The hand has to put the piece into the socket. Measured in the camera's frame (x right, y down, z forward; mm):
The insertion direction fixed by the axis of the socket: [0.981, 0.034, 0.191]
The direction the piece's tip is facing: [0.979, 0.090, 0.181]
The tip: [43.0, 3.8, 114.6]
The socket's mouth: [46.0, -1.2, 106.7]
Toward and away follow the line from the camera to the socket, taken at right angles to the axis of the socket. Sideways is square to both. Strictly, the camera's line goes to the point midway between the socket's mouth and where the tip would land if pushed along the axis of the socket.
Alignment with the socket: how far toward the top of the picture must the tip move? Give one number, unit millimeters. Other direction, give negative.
+5
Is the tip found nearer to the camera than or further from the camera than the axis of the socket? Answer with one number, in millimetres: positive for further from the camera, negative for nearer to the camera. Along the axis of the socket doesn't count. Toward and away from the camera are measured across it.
+8
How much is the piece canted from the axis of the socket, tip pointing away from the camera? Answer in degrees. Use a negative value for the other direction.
-1
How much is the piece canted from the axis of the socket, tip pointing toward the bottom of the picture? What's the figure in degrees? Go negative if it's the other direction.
+3
